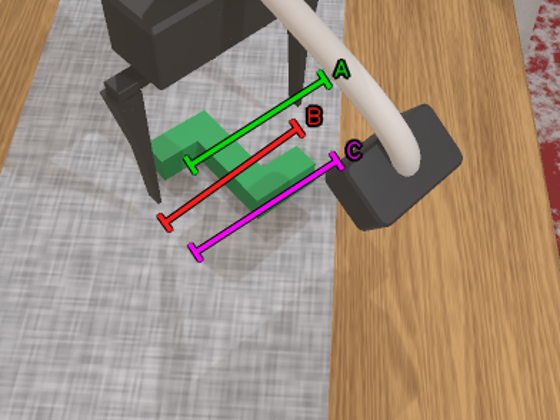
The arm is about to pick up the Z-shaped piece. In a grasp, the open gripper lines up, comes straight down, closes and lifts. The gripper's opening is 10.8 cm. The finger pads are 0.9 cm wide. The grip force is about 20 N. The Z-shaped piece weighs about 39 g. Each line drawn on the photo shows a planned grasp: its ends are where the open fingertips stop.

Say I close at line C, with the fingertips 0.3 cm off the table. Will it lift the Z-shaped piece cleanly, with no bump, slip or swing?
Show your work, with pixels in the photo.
Open fingertips: [195, 252] and [336, 161]
Way in: clear.
The fingers overlap it by 1.5 cm from their tips.
Width at the pads: 4.4 cm
Once gripped, the pads press on it head-on.
Weight: about 39 g
Center of mass: [230, 163], 3.9 cm horizontally from the middle of where it's gripped
The pads can hold that.
Answer: Yes
